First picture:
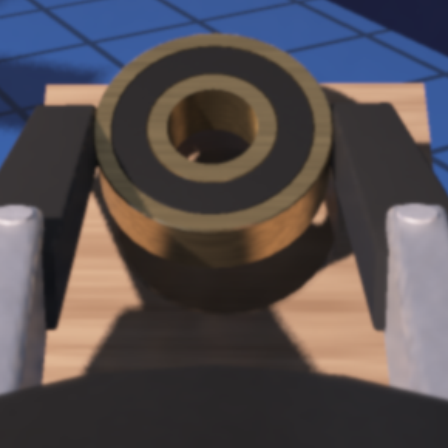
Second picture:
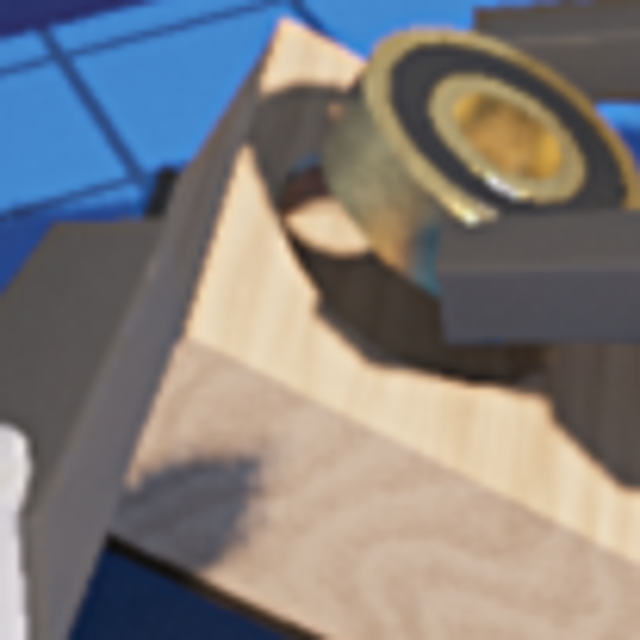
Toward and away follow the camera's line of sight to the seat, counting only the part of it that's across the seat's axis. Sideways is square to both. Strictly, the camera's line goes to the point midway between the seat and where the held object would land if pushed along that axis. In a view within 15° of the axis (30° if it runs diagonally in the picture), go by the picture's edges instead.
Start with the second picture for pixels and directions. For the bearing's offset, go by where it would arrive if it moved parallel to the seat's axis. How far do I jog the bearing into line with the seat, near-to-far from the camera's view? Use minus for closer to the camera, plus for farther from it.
+2.2 mm
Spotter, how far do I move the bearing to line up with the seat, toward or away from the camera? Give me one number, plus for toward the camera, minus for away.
-2.2 mm
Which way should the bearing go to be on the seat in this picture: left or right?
right
